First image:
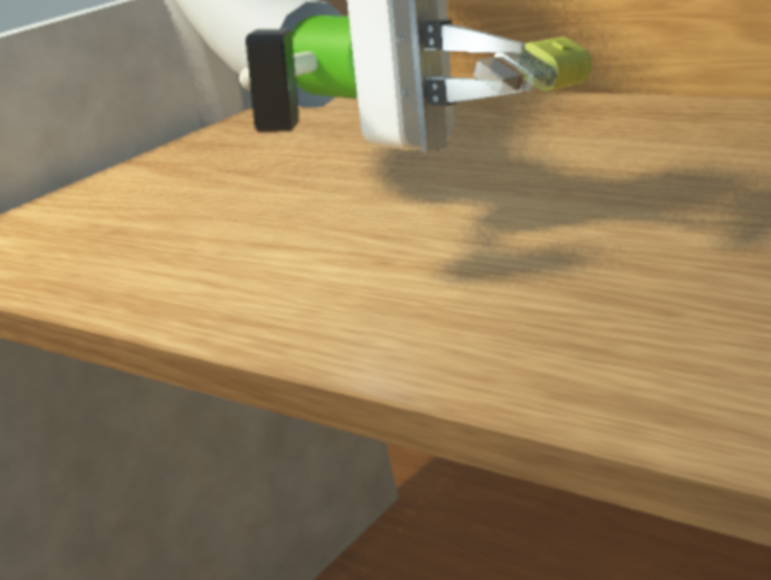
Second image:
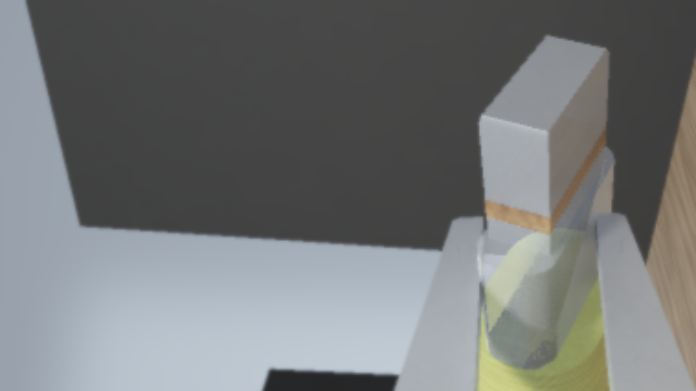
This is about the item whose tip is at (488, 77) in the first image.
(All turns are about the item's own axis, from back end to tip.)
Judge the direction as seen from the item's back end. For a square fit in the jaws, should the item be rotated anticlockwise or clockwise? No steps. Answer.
Clockwise

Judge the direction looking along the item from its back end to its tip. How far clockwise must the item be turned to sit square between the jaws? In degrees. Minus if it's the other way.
25
